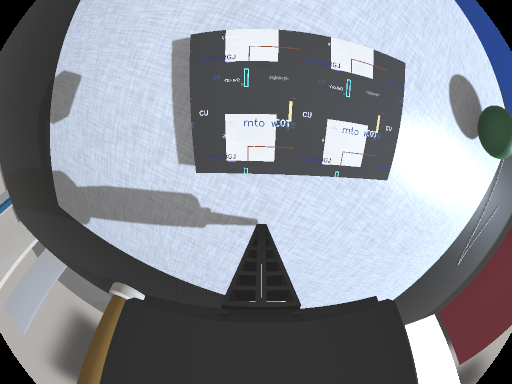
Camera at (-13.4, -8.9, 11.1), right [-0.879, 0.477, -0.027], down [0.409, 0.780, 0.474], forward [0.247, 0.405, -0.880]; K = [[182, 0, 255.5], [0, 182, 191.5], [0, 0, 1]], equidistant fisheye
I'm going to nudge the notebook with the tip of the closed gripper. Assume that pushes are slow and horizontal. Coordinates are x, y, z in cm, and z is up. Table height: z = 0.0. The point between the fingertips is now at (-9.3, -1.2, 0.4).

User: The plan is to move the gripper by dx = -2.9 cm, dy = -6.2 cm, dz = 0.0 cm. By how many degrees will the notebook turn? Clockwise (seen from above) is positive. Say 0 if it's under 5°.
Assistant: 13

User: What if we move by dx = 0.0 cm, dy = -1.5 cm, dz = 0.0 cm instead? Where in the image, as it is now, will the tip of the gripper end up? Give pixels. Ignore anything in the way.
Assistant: (251, 212)
